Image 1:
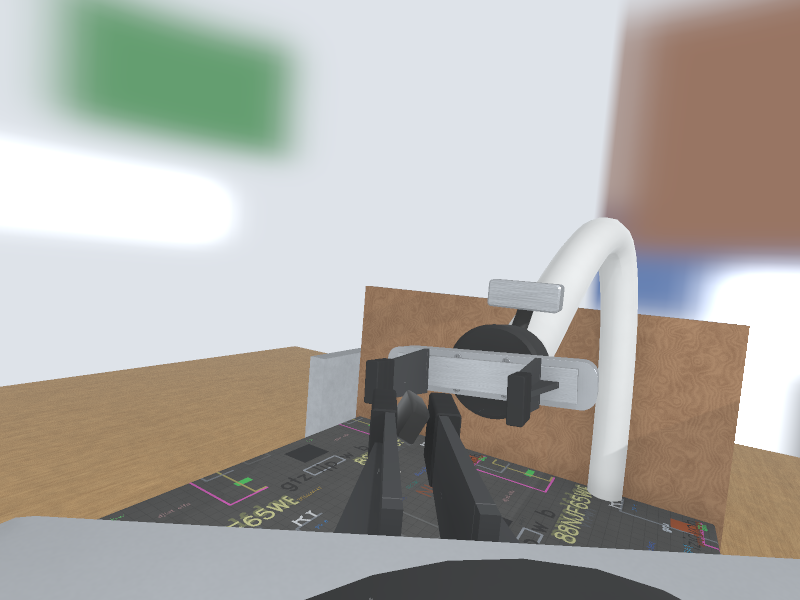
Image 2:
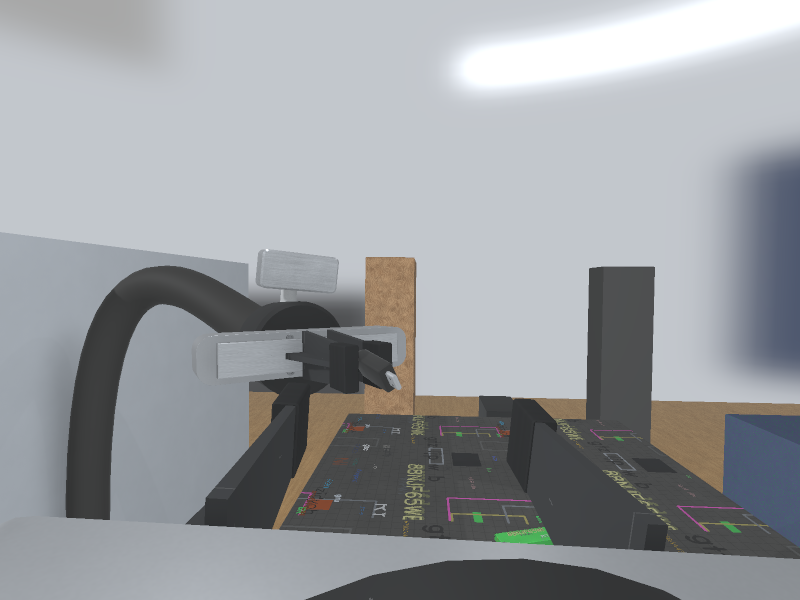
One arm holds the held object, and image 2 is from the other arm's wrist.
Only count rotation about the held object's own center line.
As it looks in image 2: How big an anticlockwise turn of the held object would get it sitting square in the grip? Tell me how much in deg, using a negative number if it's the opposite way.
-28.6
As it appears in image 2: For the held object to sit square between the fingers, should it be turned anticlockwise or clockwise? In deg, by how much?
clockwise, 28.6 degrees
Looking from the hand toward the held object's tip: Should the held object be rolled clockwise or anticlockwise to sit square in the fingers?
anticlockwise
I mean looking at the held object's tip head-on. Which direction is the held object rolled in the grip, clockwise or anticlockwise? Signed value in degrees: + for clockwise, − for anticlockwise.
-28.6
